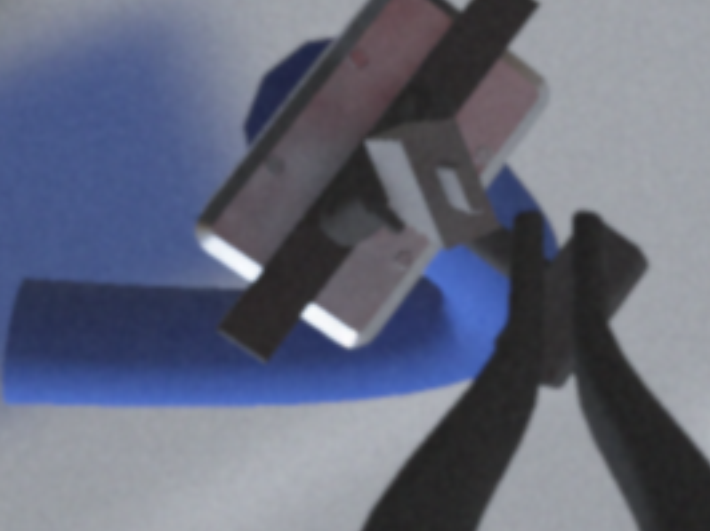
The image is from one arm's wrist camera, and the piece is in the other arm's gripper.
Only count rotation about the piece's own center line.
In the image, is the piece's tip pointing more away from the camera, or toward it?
toward
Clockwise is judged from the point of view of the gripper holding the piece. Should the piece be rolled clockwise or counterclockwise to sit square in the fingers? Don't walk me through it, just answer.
clockwise
